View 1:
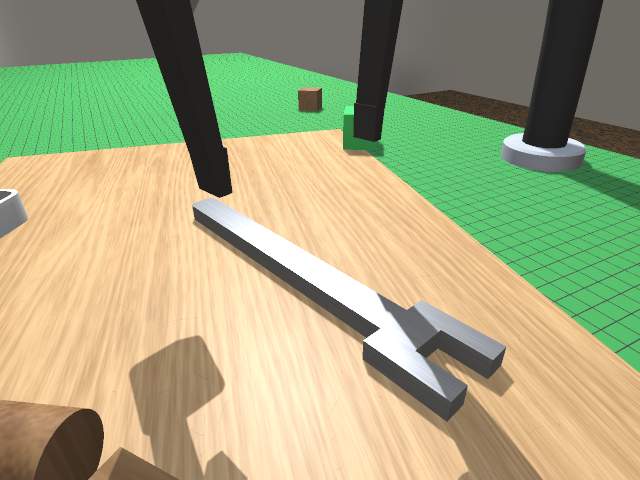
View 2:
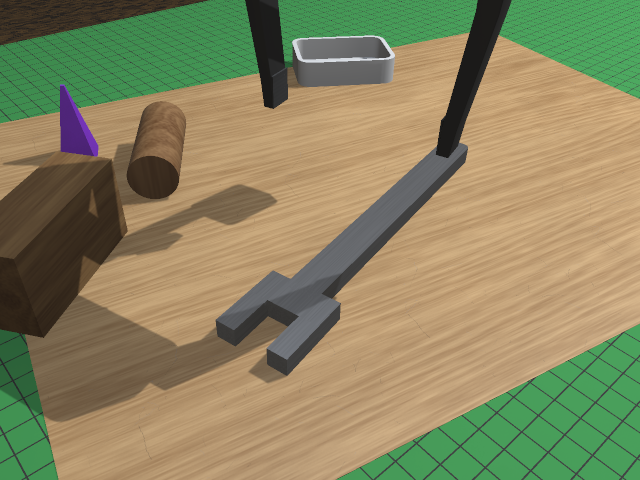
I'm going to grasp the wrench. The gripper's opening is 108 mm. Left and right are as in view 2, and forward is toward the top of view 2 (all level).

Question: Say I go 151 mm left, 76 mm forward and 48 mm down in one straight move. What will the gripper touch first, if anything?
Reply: Nothing
